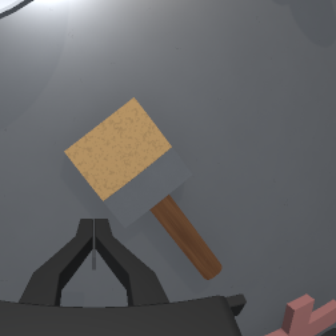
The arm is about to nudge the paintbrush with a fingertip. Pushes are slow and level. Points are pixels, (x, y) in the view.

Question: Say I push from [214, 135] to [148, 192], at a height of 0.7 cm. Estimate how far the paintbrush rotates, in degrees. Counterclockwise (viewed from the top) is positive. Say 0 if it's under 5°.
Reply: 0
